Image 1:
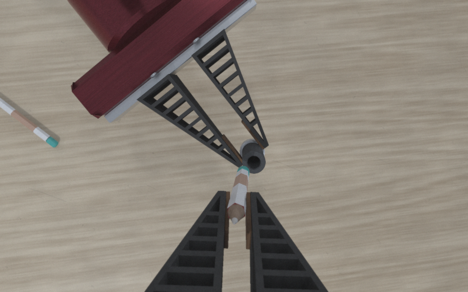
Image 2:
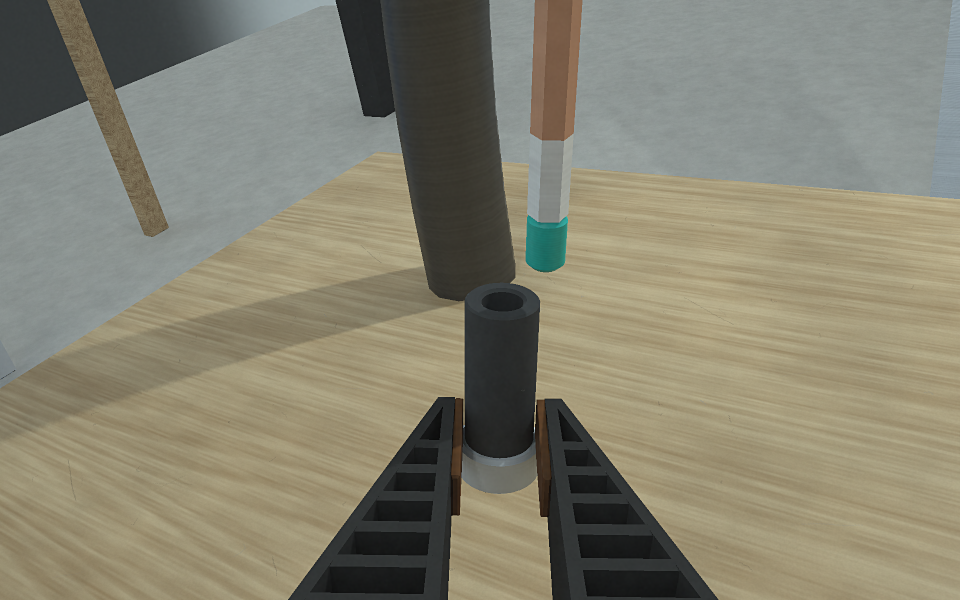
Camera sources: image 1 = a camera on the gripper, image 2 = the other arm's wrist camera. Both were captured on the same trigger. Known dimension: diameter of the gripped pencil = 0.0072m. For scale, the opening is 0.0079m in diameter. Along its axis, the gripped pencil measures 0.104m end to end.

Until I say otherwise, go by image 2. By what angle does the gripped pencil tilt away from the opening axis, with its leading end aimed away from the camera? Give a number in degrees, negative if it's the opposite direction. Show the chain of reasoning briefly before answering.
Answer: If it were straight, the gripped pencil would be seen about 63° from end-on
It's seen about 59° from end-on
Its back end leans 63 - 59 = 4° towards the camera, so its leading end points away from the camera
=> +4
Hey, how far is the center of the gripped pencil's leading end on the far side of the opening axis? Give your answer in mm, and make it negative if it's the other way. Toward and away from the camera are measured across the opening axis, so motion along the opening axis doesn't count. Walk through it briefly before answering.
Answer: Image 2: leading end at x=545, y=264, opening at x=502, y=299
Image 1: leading end at x=243, y=171, opening at x=254, y=162
Let g be the gap along the axis, d the offset away from image 2's camera, and s the offset to the right in image 2
s ≈ 7.6 mm
In image 2 it looks 6.5 mm out along the axis: 0.87 g + 0.49 d - 0.01 s = 6.5
In image 1 it looks 4.3 mm out along the axis: 0.21 g + 0.89 d + 0.41 s = 4.3
Solving: g = 7.9 mm, d = -0.5 mm
=> -0.5
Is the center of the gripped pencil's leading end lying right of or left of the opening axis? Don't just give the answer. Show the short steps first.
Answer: Leading end at x=545, y=264, opening at x=502, y=299
Gap along the axis ≈ 7.8 mm
Pushed straight in, it lands at x=543, y=302
Its miss has a component of 40.7 px right
Scale that way ≈ 5.35 px/mm
Offset = 40.7 / 5.35 = 7.6 mm
=> right
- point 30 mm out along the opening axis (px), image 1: x=256, y=174
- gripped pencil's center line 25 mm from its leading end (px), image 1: x=242, y=179
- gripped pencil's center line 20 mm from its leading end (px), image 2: x=550, y=163
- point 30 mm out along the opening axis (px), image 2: x=506, y=145
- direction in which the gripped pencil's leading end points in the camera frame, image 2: [0.00, 0.83, 0.55]
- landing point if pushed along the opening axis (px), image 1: x=243, y=168
